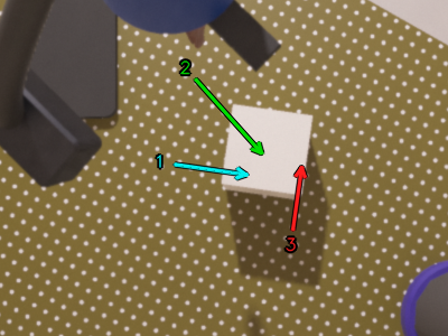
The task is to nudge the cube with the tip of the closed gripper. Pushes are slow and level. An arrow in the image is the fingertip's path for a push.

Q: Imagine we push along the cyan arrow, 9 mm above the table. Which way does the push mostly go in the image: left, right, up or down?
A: right

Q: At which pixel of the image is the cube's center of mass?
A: (267, 154)

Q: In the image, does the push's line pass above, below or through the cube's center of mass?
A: Below it

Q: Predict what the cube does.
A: It slides, and turns counterclockwise by about 20° (seen from above).
